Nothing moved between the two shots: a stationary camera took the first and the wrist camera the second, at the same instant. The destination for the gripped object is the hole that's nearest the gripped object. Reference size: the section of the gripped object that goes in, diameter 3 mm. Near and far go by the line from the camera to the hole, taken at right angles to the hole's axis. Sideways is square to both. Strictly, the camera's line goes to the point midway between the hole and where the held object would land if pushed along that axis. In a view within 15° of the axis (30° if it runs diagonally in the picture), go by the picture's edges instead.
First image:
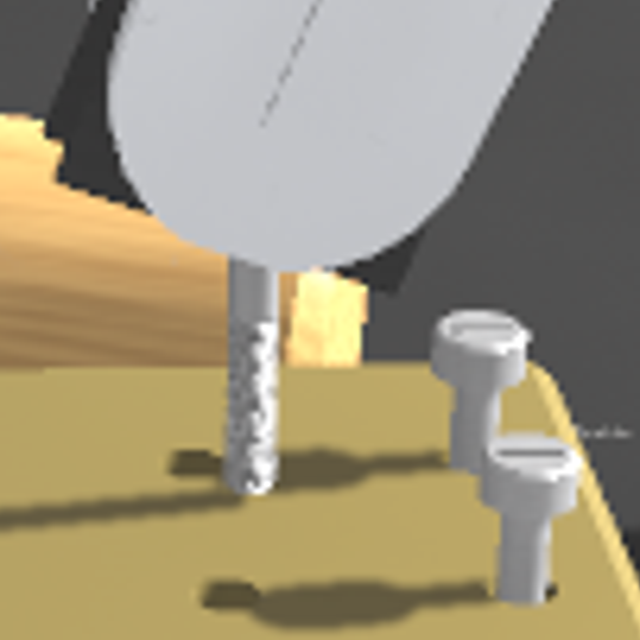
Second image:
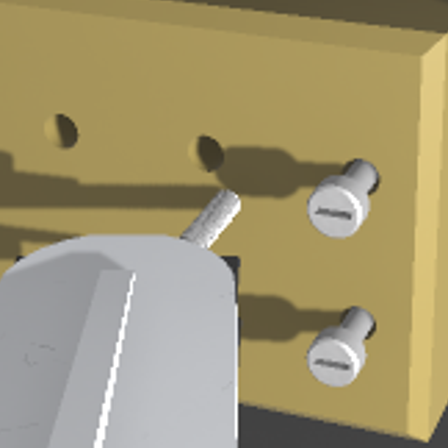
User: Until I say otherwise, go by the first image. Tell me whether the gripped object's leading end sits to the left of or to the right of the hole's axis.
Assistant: right

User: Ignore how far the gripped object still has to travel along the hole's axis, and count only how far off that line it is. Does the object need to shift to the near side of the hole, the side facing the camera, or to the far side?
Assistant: far

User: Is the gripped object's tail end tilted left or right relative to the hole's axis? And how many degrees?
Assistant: 1.4 degrees left

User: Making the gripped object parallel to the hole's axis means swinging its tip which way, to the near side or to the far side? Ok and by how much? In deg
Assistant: 5.2 degrees to the near side
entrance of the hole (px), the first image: [191, 464]
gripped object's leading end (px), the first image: [249, 482]
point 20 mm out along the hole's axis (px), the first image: [205, 158]
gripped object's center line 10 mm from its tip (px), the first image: [252, 336]
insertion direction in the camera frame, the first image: [-0.05, 0.93, 0.37]
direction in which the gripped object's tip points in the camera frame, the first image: [-0.03, 0.89, 0.46]
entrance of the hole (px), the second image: [206, 153]
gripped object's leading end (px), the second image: [228, 201]
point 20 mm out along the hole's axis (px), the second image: [123, 235]
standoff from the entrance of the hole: 1.0 mm
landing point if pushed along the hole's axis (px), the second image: [232, 197]
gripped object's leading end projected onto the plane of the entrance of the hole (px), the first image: [248, 497]

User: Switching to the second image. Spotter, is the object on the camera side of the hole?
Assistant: No

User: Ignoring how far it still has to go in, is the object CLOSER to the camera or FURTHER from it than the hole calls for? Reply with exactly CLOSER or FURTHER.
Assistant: FURTHER

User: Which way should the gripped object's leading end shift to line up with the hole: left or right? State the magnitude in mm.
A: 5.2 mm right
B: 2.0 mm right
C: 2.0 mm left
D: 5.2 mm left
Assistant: D

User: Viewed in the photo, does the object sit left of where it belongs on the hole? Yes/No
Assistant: No
